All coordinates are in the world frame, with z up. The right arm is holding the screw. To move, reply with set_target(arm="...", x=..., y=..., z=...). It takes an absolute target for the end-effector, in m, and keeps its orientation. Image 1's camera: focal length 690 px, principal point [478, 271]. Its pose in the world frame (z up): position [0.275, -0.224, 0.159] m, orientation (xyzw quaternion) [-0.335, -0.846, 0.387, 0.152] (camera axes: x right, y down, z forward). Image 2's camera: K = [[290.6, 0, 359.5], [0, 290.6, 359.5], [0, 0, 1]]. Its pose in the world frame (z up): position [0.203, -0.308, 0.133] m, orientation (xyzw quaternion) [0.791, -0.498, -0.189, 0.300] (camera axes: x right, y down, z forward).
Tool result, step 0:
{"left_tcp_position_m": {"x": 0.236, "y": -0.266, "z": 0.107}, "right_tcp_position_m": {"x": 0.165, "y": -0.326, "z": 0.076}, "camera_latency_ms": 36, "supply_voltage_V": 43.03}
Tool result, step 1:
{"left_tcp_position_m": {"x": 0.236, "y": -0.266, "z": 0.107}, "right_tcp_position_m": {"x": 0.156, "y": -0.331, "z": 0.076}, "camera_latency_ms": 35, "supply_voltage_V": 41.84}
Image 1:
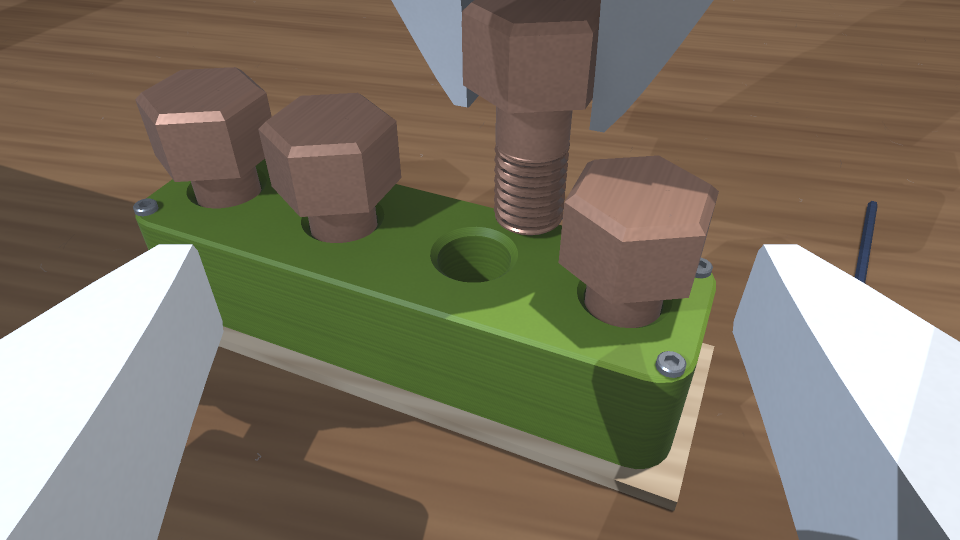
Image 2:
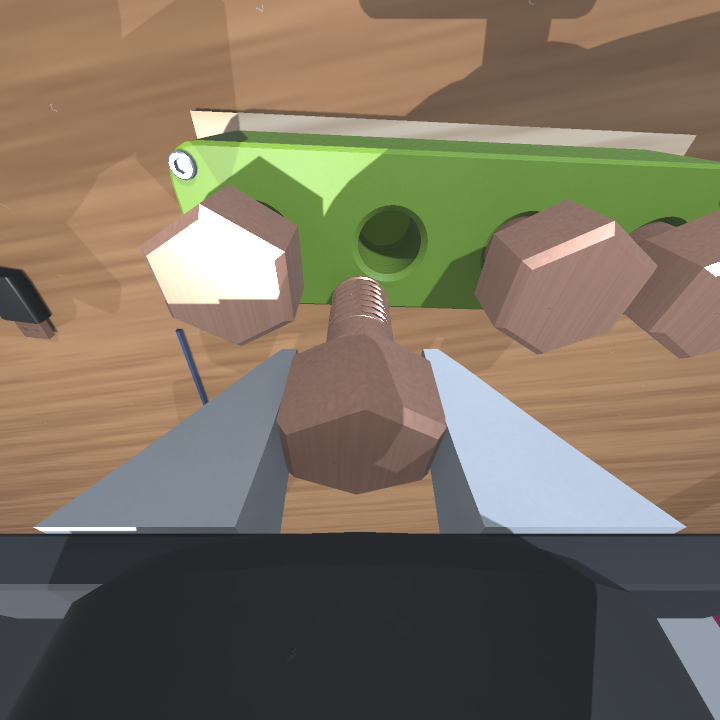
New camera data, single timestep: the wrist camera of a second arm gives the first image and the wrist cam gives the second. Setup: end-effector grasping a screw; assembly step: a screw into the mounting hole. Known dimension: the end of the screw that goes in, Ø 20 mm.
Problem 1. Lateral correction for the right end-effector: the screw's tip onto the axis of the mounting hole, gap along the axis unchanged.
set_target(arm="right", x=0.176, y=-0.332, z=0.076)
